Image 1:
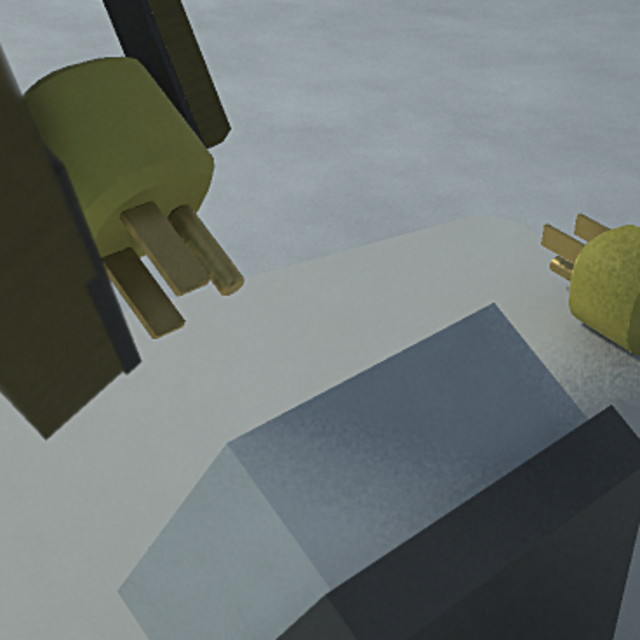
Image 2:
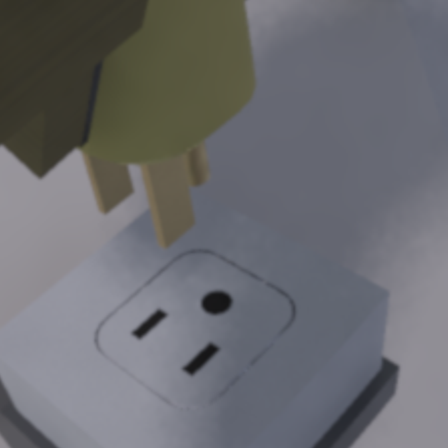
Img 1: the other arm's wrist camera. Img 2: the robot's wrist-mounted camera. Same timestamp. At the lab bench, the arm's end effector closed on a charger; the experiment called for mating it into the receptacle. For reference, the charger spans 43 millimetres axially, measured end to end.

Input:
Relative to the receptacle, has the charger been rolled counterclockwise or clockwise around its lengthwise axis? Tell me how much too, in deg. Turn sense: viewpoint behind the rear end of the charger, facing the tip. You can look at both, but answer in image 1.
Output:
0°
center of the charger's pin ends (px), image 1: (207, 300)
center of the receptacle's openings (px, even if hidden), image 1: (310, 441)
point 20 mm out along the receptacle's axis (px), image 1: (238, 341)
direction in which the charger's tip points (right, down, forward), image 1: [0.58, 0.78, -0.25]
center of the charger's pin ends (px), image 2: (170, 200)
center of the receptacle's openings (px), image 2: (194, 322)
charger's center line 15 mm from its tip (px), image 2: (152, 119)
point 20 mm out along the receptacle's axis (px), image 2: (179, 242)
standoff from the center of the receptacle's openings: 28.8 mm
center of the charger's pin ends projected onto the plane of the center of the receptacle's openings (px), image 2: (193, 321)
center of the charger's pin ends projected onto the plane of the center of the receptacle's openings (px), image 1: (310, 441)
